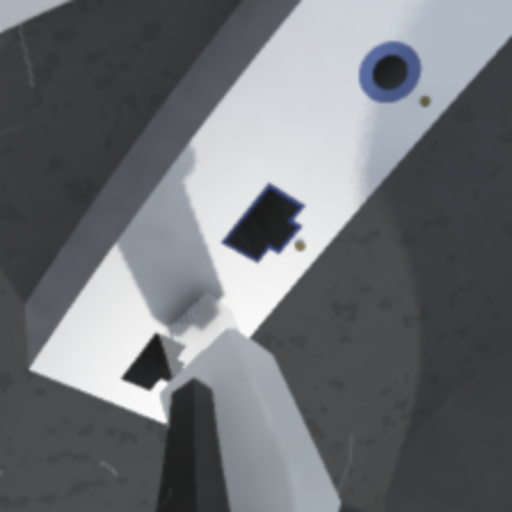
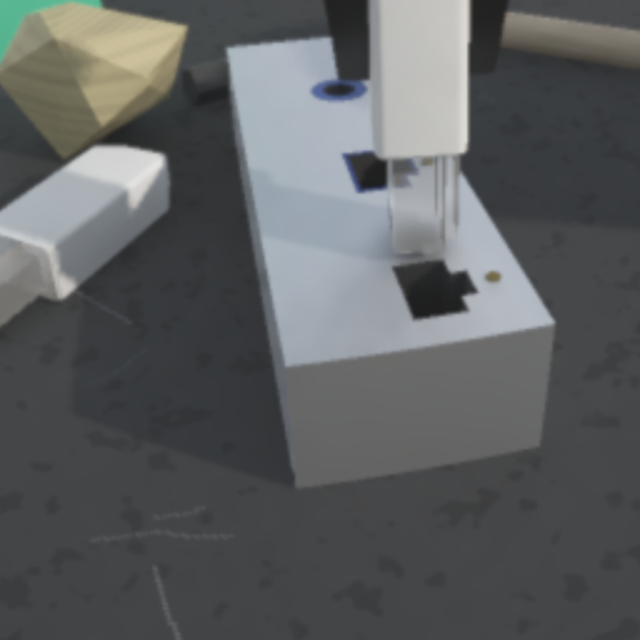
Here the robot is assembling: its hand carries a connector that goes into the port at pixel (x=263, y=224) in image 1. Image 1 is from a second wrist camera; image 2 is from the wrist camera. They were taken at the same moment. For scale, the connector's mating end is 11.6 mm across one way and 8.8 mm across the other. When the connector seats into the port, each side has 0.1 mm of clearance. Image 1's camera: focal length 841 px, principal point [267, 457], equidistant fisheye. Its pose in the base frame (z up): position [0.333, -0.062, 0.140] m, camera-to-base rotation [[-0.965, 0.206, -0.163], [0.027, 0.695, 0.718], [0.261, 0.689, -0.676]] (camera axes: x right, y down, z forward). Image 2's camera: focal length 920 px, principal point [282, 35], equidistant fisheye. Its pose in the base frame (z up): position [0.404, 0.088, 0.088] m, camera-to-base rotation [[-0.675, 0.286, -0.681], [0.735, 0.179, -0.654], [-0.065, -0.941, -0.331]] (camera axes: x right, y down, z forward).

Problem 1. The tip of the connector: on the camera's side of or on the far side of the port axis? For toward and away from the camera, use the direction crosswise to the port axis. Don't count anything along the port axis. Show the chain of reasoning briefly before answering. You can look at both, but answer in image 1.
Image 1: tip at [195, 322], port at [263, 224]
Image 2: tip at [415, 230], port at [375, 169]
Let g be the gap along the axis, d the offset away from image 1's camera, and s the offset to the right in image 1
s ≈ -17.3 mm
In image 1 it looks 9.6 mm out along the axis: 0.54 g + 0.84 d + 0.09 s = 9.6
In image 2 it looks -8.4 mm out along the axis: 0.88 g - 0.17 d + 0.44 s = -8.4
Solving: g = 1.5 mm, d = 12.3 mm
Final answer: far side

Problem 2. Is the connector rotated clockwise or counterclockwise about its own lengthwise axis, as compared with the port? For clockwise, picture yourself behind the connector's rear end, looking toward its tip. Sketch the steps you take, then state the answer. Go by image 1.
Across its tip, its midline runs from [173, 344] to [219, 300]
Matched to the port, that would run from [177, 346] to [215, 298]
So it's rolled about 9° clockwise
Final answer: clockwise

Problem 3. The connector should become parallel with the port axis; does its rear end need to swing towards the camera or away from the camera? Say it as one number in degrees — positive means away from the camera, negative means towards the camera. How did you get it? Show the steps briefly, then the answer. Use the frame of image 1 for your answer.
If it were straight, the connector would be seen about 37° from end-on
It's seen about 37° from end-on
Its rear end leans 37 - 37 = 0°
Final answer: 0
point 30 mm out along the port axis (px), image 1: [318, 326]
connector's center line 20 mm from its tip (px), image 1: [222, 394]
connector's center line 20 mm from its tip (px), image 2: [414, 94]
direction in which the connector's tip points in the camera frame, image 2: [0.06, 0.95, 0.32]
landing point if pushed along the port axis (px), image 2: [415, 239]
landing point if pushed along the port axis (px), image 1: [194, 318]
